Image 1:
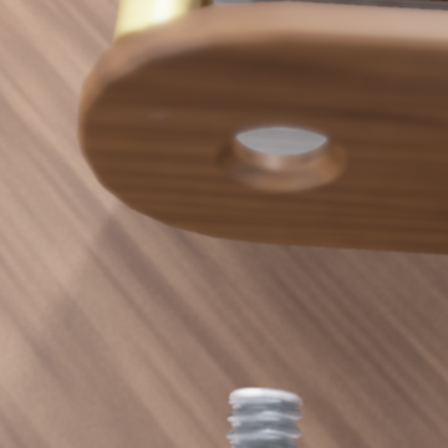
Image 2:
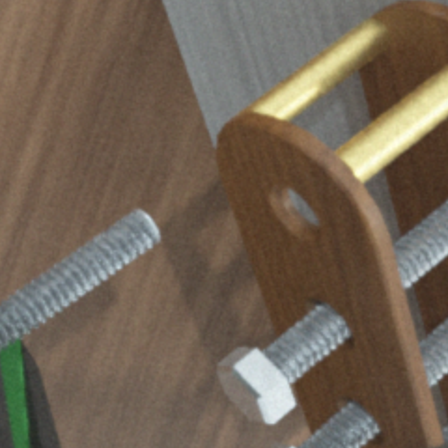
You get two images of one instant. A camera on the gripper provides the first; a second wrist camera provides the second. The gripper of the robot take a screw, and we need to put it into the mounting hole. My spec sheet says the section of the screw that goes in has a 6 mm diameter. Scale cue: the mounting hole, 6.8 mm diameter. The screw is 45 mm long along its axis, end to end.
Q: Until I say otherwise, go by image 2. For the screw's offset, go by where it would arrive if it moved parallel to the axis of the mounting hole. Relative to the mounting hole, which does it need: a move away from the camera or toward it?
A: toward
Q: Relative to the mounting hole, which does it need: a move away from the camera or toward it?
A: toward
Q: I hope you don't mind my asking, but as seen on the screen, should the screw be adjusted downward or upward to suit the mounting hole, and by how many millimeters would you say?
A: Downward, 10.7 mm
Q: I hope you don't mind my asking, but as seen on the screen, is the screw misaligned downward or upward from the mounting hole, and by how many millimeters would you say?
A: Upward, 10.7 mm
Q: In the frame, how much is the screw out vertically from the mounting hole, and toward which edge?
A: 10.7 mm, toward the top edge
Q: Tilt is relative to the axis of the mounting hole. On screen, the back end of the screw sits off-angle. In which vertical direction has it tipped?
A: Up
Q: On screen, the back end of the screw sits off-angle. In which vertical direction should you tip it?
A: Down
